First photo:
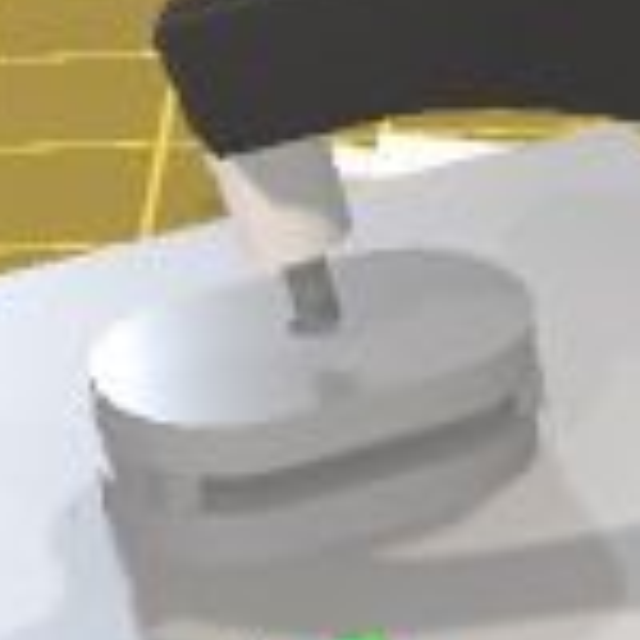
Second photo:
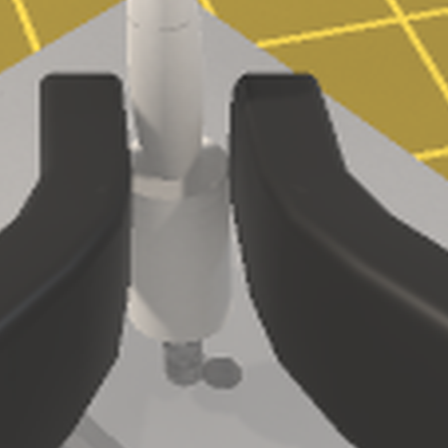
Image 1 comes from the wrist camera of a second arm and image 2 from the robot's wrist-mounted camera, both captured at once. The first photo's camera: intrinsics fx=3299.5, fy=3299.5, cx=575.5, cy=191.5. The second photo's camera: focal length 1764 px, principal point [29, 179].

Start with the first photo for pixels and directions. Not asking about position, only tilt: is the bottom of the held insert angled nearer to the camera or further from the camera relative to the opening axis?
Further
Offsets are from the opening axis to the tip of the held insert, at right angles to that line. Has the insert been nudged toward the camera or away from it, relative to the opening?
Toward it
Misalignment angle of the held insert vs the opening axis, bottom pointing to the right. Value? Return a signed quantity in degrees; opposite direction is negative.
11
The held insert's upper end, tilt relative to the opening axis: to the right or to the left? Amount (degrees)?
Left, 11°
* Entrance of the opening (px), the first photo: [311, 325]
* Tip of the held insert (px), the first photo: [320, 320]
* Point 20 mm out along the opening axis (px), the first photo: [296, 109]
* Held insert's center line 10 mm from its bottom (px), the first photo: [290, 217]
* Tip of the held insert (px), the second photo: [184, 373]
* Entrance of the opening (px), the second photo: [221, 372]
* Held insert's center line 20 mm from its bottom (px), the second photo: [174, 207]
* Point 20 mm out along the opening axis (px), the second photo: [240, 235]
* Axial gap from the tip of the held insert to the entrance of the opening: 3 mm
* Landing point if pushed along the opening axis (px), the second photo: [182, 390]
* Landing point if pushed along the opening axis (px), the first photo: [322, 349]
